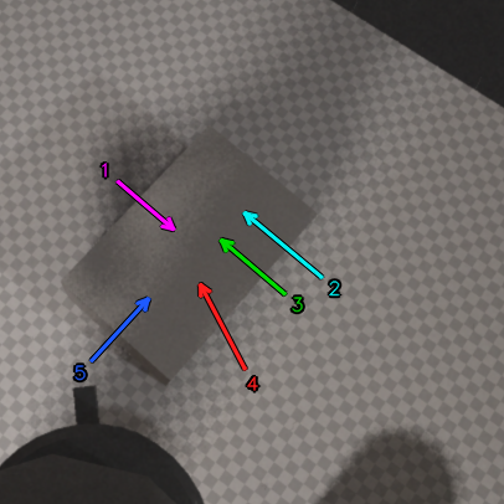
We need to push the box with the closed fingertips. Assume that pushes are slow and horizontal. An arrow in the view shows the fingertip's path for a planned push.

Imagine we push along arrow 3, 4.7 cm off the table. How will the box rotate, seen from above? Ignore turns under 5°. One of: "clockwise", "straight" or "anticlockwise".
anticlockwise
